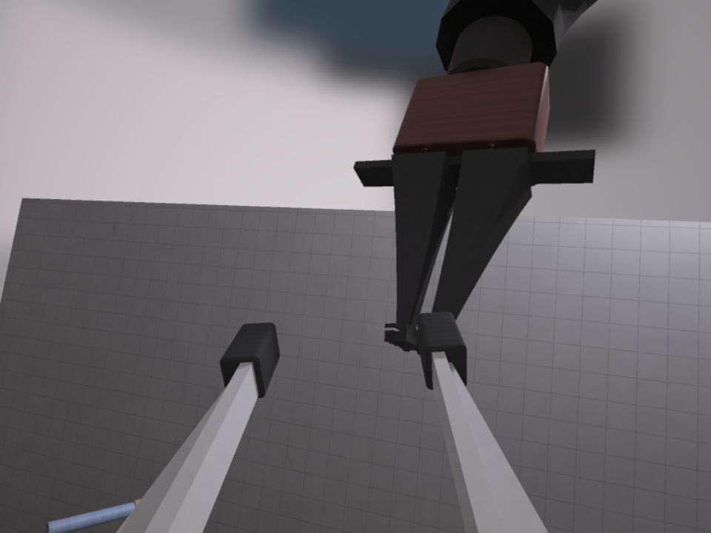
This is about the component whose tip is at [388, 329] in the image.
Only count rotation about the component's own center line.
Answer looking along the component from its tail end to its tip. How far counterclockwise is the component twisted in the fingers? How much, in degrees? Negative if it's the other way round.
-10.1
